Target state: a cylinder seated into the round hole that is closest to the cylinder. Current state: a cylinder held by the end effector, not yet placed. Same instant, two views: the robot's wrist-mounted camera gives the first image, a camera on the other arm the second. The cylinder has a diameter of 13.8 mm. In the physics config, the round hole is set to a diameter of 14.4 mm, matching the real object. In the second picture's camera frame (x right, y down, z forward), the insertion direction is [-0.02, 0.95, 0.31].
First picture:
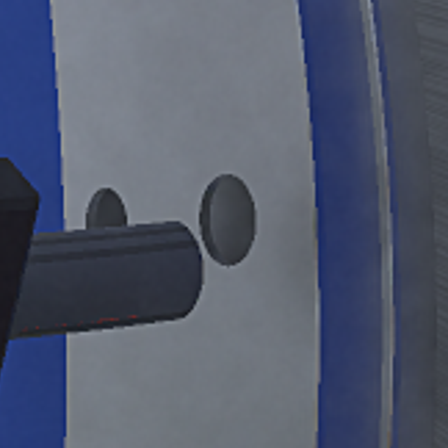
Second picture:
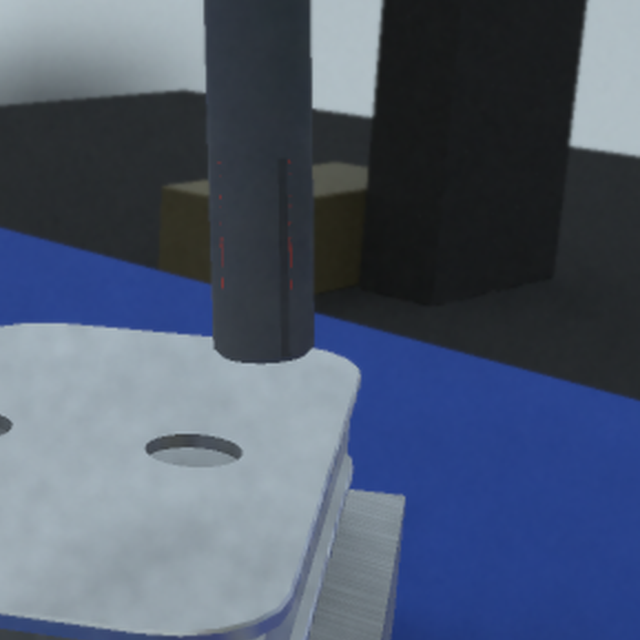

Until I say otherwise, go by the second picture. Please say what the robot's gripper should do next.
Tilt the cylinder's rear end 4 degrees right, pivoting on its tip. Move the cylinder 9.1 mm left and 7.2 mm away from the camera. Then slide it straight in.
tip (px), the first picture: (180, 269)
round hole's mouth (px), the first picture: (226, 220)
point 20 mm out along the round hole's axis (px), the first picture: (125, 231)
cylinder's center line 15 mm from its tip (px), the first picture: (89, 280)
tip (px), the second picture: (263, 352)
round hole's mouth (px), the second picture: (193, 450)
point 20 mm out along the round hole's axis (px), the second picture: (200, 318)
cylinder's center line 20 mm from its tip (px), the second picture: (261, 208)
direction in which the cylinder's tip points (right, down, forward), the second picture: [0.05, 0.96, 0.28]
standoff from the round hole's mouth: 17.5 mm
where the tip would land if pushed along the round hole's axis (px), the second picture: (256, 471)
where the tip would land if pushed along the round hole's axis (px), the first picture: (270, 256)
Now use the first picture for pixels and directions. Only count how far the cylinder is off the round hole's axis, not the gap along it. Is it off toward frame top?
No
